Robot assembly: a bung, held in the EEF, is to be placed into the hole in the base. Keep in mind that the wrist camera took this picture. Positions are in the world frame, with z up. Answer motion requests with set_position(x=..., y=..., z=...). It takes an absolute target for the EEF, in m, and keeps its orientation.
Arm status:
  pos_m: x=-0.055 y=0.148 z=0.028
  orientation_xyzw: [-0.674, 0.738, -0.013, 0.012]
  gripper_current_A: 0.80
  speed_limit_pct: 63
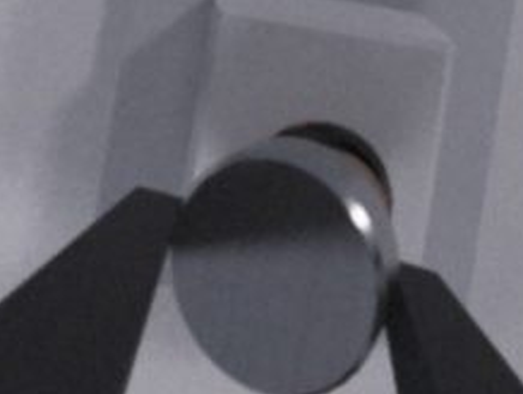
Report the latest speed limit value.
63%

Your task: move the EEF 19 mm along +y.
set_position(x=-0.055, y=0.167, z=0.028)
